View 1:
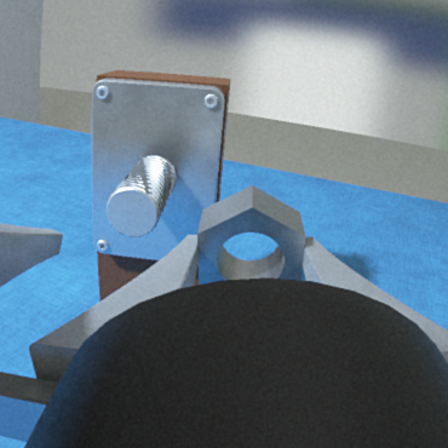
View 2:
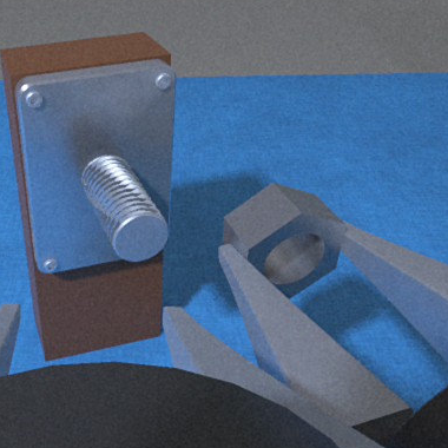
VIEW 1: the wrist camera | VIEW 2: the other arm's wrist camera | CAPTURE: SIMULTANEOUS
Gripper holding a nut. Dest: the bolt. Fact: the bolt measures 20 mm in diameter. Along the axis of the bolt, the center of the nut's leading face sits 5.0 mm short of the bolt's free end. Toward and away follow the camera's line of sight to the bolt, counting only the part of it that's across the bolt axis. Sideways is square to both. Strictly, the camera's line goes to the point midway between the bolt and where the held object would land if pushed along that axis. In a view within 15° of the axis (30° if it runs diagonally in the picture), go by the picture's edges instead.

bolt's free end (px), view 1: (131, 213)
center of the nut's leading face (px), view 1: (250, 235)
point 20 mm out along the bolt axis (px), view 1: (116, 238)
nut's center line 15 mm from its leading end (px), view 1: (250, 258)
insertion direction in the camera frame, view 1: [0.01, -0.29, 0.96]
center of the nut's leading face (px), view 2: (267, 227)
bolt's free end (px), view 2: (141, 238)
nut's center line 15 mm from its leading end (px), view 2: (290, 255)
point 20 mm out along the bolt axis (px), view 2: (163, 276)
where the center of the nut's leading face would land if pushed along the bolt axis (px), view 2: (259, 219)
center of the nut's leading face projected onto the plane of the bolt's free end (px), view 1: (250, 228)
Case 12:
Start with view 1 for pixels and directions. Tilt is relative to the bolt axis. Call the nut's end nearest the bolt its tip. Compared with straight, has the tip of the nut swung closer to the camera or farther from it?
closer
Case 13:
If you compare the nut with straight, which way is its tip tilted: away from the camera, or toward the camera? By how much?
Toward the camera, 3 degrees
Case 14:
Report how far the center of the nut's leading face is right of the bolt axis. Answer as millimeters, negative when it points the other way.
41.6
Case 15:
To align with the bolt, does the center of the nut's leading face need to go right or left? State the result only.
left
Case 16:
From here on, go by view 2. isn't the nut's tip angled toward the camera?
yes
